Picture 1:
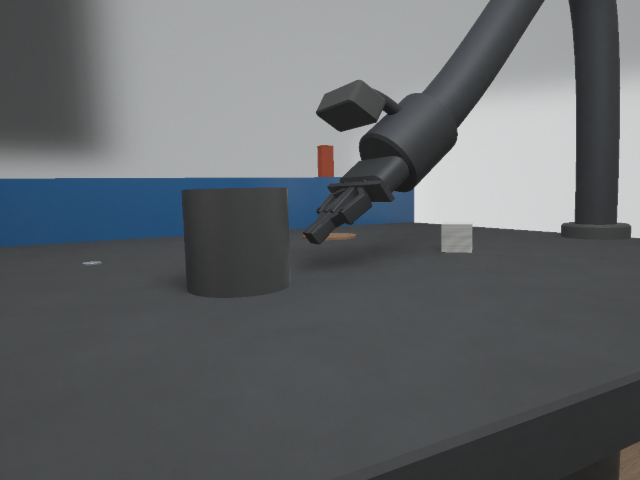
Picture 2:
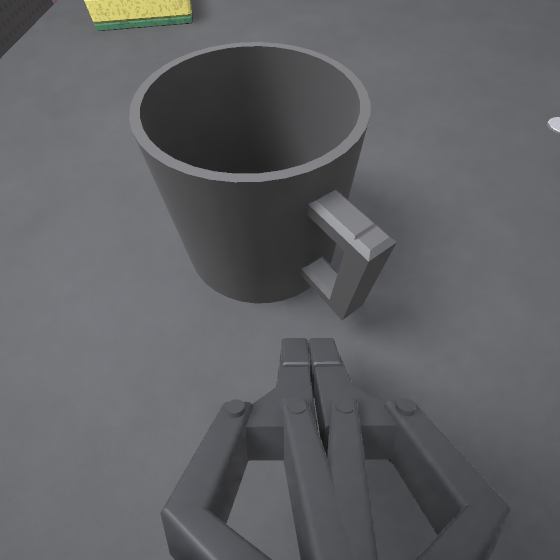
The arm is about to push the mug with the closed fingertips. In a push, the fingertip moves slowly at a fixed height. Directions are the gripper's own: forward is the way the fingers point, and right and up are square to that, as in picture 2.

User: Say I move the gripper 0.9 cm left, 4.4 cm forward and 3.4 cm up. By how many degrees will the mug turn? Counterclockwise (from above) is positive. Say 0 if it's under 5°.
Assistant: 0
